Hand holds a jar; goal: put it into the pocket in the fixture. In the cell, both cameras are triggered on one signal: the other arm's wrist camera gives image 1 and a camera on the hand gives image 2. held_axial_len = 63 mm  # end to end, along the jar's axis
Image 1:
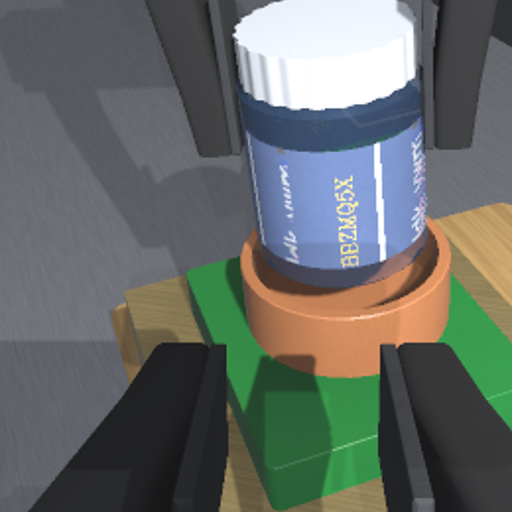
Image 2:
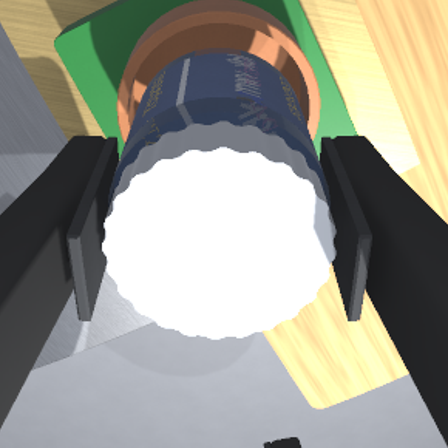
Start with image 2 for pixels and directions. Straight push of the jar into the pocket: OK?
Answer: Yes. It's lined up and straight, so push it straight in.
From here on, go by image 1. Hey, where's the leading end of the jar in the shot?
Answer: (343,240)
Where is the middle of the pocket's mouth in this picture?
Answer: (344,250)
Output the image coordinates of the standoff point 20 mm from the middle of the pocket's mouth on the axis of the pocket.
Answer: (341,189)
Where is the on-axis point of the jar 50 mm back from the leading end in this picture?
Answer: (328,74)
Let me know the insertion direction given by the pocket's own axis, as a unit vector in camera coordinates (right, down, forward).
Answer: [0.07, 0.84, 0.53]
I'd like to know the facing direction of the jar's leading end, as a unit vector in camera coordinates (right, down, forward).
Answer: [0.09, 0.84, 0.53]
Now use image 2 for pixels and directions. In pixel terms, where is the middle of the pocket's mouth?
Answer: (219,112)
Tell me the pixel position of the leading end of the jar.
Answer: (219,124)
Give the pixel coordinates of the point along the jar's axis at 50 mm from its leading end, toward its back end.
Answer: (219,217)
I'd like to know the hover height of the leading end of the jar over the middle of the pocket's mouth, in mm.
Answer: 5 mm
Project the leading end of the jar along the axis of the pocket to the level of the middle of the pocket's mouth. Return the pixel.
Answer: (218,118)
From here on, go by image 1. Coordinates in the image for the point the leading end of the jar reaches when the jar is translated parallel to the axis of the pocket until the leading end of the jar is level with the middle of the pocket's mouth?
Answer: (343,254)
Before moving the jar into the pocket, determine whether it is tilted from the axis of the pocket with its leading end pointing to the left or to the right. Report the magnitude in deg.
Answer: Right, 1.7°
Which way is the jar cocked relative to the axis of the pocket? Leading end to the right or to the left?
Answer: Right
